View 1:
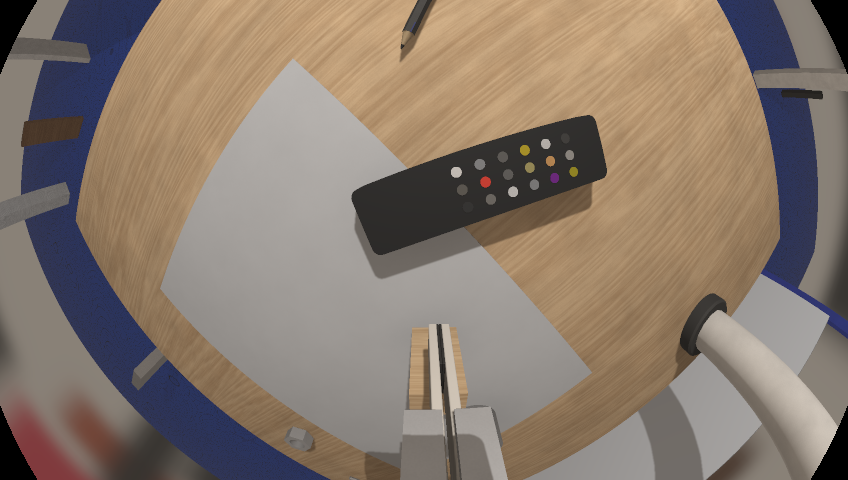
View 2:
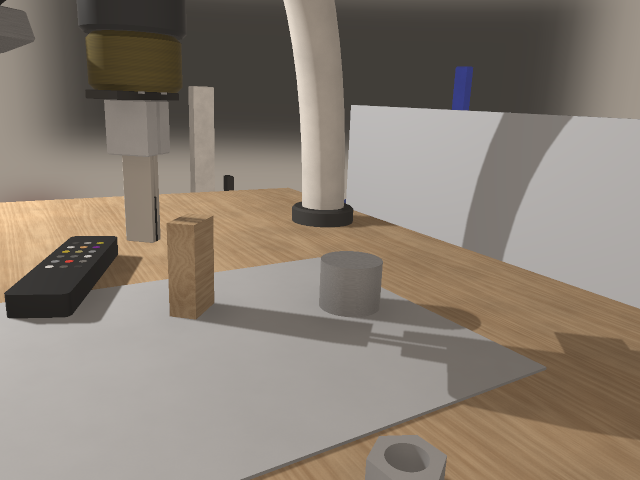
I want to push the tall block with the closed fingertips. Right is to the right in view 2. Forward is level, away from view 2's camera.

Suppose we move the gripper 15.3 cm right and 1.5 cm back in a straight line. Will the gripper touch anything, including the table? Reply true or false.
true
